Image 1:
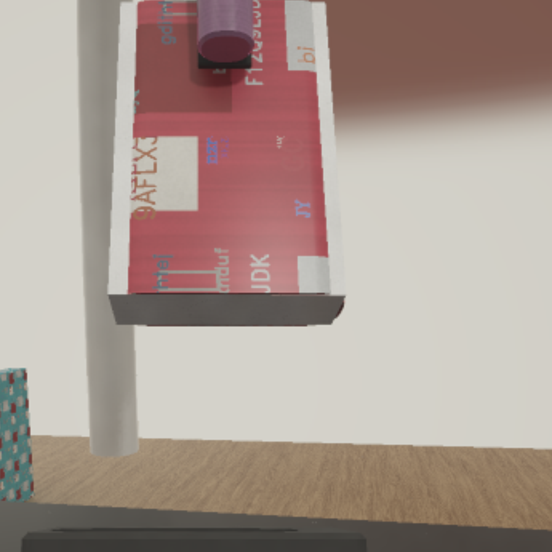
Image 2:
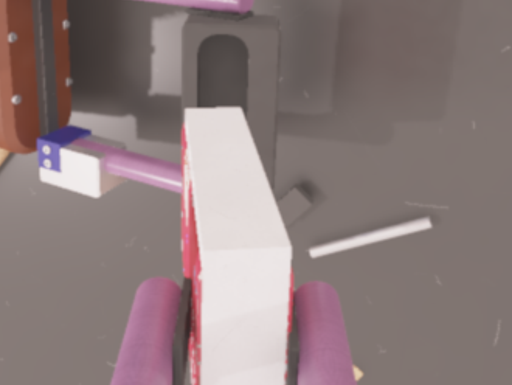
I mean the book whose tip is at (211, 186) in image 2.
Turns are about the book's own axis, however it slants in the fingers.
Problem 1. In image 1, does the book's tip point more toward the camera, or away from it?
toward
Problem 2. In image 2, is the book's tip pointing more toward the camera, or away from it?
away
